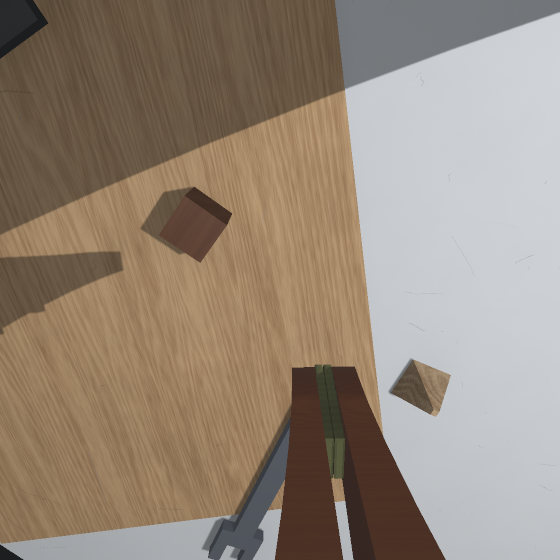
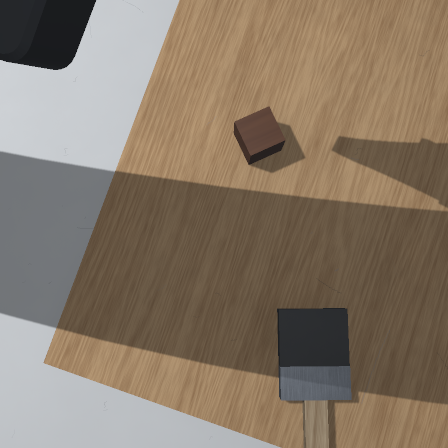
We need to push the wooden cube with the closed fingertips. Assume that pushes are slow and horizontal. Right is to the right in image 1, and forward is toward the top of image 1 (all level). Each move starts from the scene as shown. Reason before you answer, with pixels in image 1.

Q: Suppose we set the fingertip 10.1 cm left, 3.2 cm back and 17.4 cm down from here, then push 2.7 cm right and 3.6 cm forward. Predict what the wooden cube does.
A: Center of mass: [197, 223]
Path: [151, 269] to [186, 217]
Looking along the push, its line passes 0.8 cm left of the center of mass.
Pushing on the left turns it clockwise.
Answer: It slides, and turns clockwise by about 40° (seen from above).

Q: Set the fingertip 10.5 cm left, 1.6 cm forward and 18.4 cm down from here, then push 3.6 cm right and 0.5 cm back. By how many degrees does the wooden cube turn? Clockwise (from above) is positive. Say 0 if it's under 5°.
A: Center of mass: [197, 223]
Path: [142, 197] to [196, 204]
Looking along the push, its line passes 1.1 cm left of the center of mass.
Pushing on the left turns it clockwise.
Answer: 28
